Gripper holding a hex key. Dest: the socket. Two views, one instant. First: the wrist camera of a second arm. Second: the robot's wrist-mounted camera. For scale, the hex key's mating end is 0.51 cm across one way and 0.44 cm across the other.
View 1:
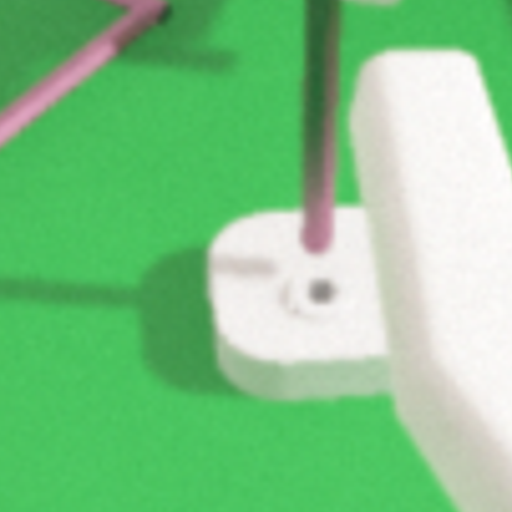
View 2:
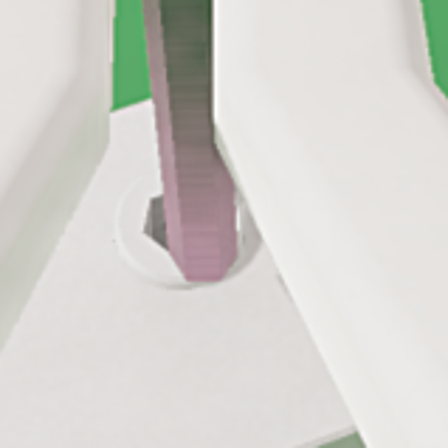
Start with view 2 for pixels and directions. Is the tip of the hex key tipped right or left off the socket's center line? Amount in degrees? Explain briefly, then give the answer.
Tip at (204, 256)
30 mm back along its center line: (186, 38)
If it were straight, that would be at (194, 43)
The difference has a component of 7.9 px left
At about 16.08 px/mm, that's 7.9 / 16.08 = 0.5 mm
Its top leans asin(0.5 / 30) = 1° that way, so its tip points right
=> 1° right
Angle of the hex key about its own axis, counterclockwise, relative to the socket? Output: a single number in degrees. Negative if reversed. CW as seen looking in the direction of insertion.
-20
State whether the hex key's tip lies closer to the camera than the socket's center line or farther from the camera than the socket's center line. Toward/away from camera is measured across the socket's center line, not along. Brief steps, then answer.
View 2: tip at (204, 256), socket at (179, 220)
View 1: tip at (316, 246), socket at (321, 291)
Let g be the gap along the axis, d the offset away from view 2's camera, and s the offset to the right in view 2
s ≈ 1.7 mm
In view 2 it looks -2.7 mm out along the axis: 0.45 g + 0.89 d - 0.01 s = -2.7
In view 1 it looks 6.8 mm out along the axis: 0.68 g - 0.72 d + 0.12 s = 6.8
Solving: g = 4.2 mm, d = -5.2 mm
=> closer
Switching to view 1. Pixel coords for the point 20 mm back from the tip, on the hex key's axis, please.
(319, 149)
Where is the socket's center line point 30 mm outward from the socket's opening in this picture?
(323, 143)
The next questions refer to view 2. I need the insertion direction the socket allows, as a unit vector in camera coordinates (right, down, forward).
[0.00, 0.59, 0.80]
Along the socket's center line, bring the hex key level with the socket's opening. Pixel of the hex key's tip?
(205, 281)
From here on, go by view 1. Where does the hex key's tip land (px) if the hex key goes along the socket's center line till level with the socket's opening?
(316, 265)
